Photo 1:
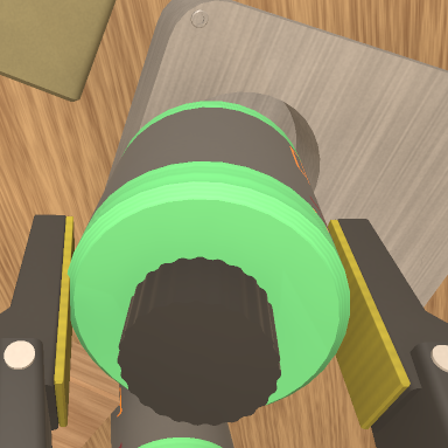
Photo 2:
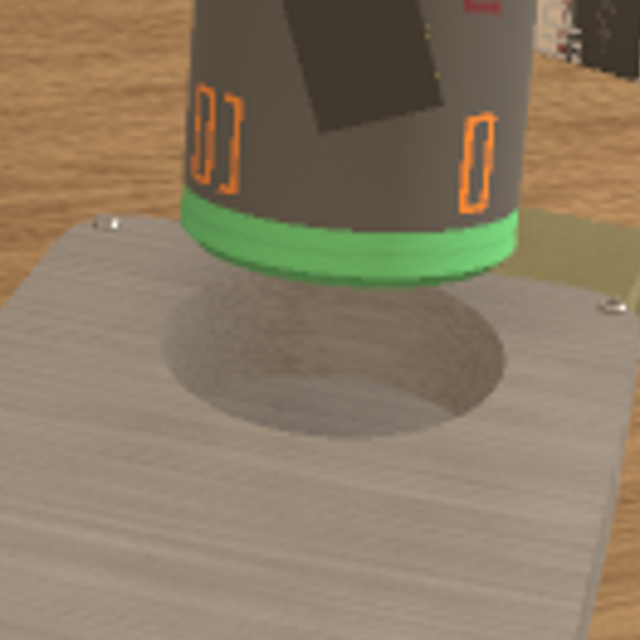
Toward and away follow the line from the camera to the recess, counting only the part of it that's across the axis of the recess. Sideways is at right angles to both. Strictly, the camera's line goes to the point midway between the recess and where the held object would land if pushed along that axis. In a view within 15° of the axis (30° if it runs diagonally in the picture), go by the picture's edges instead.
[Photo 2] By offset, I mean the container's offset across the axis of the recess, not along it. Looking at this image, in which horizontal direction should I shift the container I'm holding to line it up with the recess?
To the left.

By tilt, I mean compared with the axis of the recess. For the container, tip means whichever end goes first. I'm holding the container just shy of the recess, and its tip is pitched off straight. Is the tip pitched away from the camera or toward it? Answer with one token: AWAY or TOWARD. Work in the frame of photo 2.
TOWARD

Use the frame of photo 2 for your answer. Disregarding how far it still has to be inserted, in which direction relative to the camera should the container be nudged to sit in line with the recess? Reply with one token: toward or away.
toward

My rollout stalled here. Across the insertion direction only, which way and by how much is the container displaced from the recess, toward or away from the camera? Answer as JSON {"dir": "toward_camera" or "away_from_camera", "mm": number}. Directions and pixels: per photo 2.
{"dir": "away_from_camera", "mm": 10}
